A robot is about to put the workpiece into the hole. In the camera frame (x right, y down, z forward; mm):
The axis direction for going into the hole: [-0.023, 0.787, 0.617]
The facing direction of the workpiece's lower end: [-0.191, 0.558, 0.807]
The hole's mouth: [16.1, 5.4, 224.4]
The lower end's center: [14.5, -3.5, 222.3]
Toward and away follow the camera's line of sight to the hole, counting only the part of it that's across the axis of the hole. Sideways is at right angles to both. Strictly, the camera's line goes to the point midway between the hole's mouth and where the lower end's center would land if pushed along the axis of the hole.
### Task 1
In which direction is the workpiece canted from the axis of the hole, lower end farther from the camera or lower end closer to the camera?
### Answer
farther

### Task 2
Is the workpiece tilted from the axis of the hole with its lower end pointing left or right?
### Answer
left

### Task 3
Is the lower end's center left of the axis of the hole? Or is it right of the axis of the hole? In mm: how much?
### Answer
left, 2.3 mm

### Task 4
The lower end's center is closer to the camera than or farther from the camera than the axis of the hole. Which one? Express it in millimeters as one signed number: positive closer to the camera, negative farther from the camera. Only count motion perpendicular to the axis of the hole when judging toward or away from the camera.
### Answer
-3.6
